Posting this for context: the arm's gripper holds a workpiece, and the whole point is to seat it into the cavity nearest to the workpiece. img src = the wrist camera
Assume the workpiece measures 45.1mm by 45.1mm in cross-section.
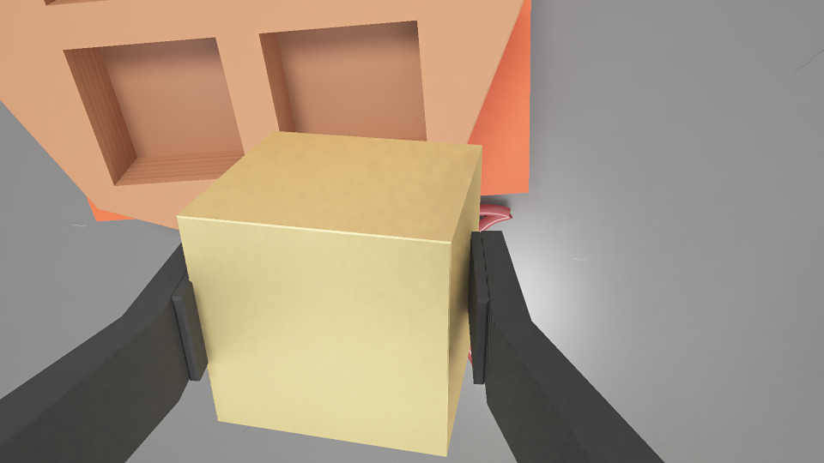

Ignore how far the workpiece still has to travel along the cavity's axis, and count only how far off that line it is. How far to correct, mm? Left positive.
13.4 mm

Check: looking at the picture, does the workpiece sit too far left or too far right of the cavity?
Too far right

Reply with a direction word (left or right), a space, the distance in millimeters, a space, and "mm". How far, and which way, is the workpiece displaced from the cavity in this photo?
right 13.4 mm

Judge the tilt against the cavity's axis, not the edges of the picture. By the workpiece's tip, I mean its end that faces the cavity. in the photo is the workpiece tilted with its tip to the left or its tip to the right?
right

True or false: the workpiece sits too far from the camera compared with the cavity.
True

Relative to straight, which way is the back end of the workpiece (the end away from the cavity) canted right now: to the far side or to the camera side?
Camera side

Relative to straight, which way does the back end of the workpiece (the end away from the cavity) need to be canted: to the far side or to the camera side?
Far side

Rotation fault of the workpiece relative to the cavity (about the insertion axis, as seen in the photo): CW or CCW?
CW

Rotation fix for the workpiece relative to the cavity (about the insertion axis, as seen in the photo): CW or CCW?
CCW

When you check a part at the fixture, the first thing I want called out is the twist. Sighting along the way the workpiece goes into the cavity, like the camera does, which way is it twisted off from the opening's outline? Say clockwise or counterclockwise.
clockwise
